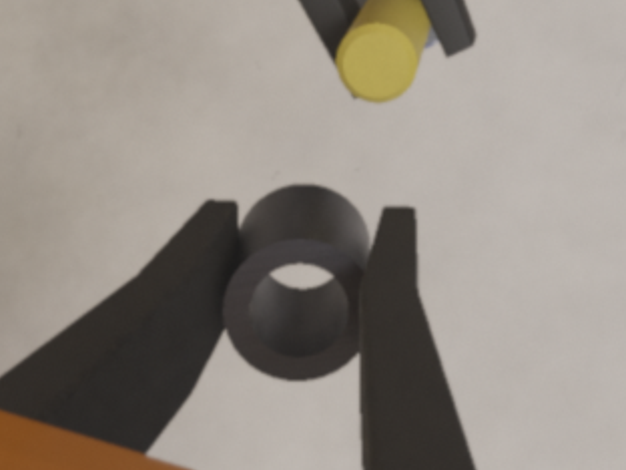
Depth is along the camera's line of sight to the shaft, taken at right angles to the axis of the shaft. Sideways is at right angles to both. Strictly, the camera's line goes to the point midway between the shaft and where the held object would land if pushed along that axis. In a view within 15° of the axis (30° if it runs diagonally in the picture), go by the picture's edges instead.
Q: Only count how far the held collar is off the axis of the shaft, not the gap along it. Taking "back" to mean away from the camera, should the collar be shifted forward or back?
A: forward

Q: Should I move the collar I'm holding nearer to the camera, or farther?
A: I should move it nearer.

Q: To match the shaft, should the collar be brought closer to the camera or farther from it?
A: Closer

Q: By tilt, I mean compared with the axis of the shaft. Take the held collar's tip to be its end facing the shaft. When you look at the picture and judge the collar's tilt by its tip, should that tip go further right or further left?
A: The tip should go further right.
